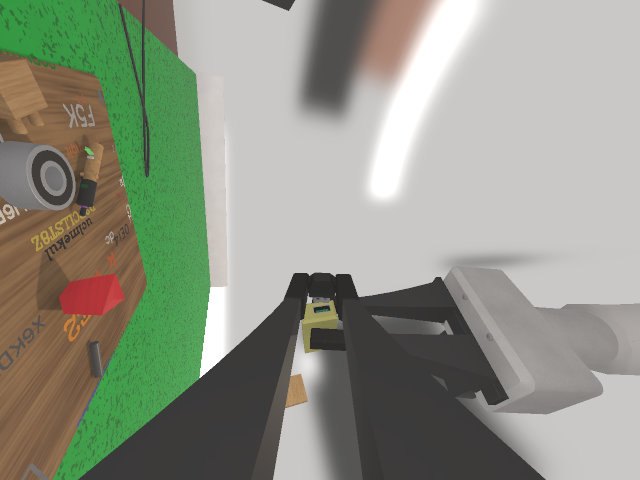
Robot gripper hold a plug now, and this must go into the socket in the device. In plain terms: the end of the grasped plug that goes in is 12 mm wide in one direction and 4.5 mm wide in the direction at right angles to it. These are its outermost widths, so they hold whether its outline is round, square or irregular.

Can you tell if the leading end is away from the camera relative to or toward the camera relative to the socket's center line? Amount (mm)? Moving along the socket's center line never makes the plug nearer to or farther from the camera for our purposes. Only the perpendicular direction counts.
Away, 2 mm
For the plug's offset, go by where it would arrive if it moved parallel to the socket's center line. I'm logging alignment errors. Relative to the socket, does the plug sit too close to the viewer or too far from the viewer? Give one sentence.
It sits too far from the viewer.
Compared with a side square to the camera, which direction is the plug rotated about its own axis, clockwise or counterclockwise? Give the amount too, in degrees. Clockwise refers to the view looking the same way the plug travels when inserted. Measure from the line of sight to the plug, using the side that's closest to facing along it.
0 degrees
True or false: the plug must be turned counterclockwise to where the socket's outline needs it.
True
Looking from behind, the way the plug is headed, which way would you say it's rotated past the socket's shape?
Clockwise.
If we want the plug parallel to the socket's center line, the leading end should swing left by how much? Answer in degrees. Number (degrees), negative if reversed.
0
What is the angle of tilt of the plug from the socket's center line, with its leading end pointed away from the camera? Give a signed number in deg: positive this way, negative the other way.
6
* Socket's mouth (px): [321, 309]
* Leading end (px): [321, 300]
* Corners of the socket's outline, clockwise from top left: [313, 307], [329, 305], [330, 310], [314, 313]
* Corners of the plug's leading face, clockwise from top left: [313, 297], [329, 297], [329, 303], [313, 302]
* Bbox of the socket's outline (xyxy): [313, 305, 330, 313]
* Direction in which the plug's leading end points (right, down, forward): [-0.01, 0.70, 0.71]
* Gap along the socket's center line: 9 mm
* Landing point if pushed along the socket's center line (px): [321, 307]
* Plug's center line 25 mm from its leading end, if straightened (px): [322, 277]
